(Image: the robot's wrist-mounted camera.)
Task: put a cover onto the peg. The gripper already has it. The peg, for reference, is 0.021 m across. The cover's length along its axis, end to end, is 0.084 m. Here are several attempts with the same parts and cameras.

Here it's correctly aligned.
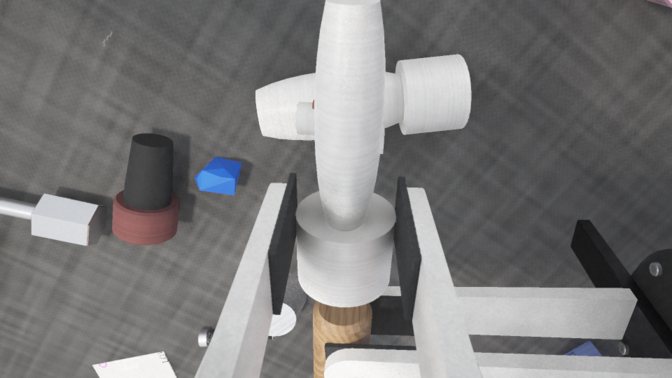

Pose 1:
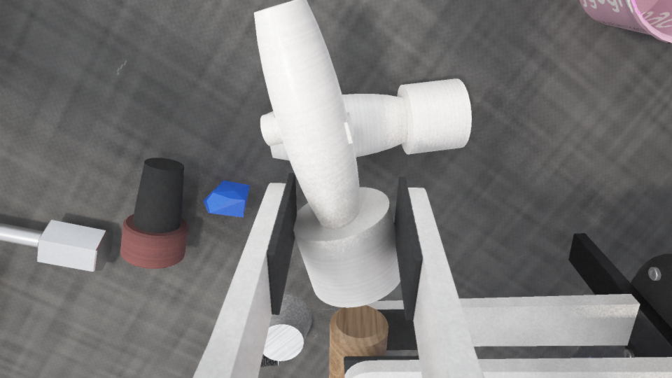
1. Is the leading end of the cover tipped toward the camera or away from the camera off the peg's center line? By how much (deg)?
1.8° away

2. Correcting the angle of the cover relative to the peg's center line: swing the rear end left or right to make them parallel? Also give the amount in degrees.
15.2° right

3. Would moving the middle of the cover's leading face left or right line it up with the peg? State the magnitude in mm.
1.1 mm right
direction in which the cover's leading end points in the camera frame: [0.25, 0.87, 0.43]

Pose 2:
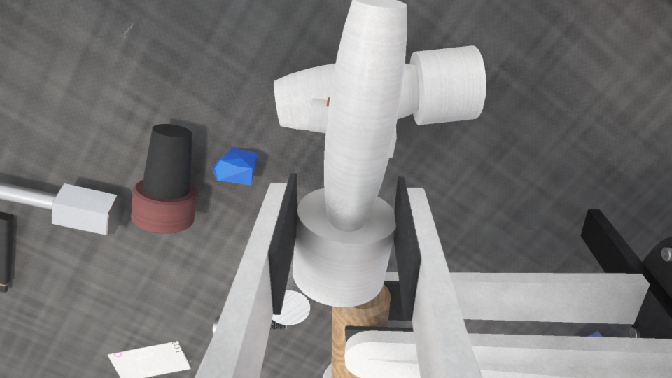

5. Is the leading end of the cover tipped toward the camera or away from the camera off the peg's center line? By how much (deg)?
0.0°

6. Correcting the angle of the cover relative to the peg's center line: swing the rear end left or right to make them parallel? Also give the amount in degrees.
5.5° left

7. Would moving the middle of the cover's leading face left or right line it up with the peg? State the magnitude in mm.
8.4 mm right
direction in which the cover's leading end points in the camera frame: [-0.11, 0.85, 0.51]

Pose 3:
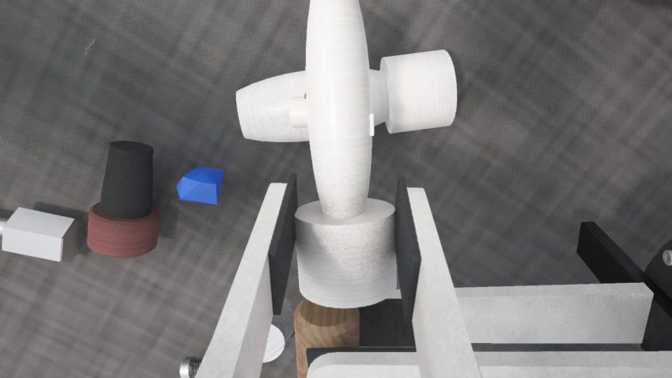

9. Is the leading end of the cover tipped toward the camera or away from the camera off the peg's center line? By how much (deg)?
10.4° toward

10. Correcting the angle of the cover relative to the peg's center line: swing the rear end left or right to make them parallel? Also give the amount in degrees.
2.2° right

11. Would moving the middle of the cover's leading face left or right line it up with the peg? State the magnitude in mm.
6.8 mm left
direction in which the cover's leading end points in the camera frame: [0.05, 0.97, 0.22]

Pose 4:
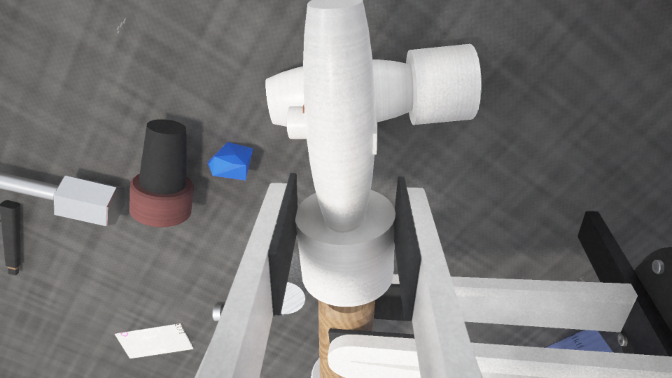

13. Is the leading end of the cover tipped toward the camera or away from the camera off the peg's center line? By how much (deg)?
2.3° toward

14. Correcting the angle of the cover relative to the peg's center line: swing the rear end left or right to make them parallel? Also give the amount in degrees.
3.5° right

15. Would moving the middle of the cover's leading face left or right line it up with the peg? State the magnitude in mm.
0.0 mm
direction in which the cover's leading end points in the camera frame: [0.05, 0.85, 0.53]

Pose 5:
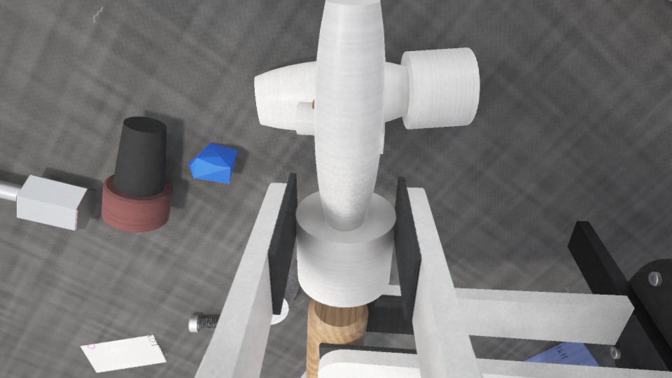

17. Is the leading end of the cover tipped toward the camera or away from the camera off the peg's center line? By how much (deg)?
3.1° toward

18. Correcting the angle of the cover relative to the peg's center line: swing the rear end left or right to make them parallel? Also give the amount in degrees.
2.7° right

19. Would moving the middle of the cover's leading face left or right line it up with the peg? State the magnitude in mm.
0.7 mm left
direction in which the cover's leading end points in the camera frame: [-0.02, 0.86, 0.51]

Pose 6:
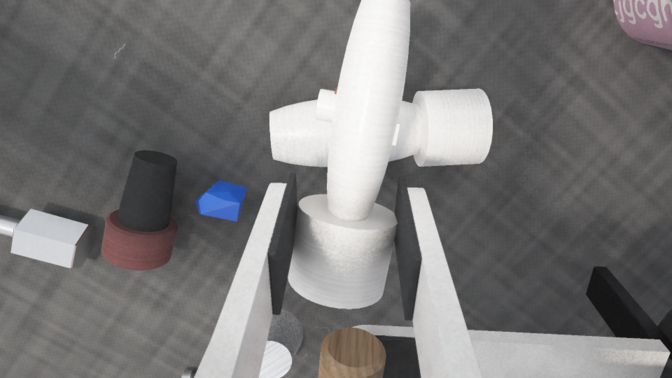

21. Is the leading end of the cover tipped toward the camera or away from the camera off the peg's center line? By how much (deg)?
8.8° toward

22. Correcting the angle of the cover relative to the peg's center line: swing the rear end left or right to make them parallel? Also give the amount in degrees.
4.0° left

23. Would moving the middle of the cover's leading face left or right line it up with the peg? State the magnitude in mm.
8.0 mm right
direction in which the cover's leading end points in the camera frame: [-0.16, 0.95, 0.27]

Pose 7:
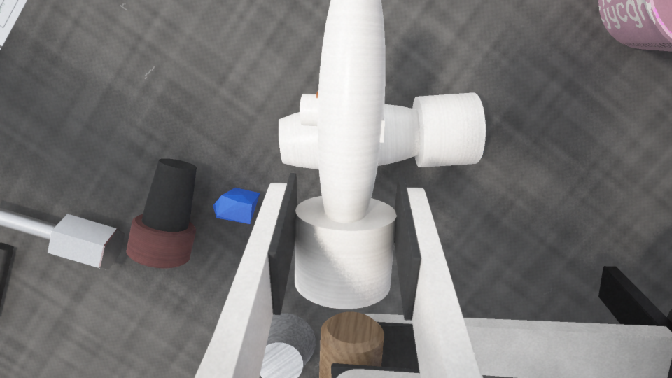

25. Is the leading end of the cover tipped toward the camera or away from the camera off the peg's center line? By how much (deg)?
0.0°

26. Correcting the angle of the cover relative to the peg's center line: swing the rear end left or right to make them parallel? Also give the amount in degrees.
0.0°

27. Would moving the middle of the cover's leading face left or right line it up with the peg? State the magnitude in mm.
4.0 mm right
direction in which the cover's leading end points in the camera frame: [-0.04, 0.95, 0.31]
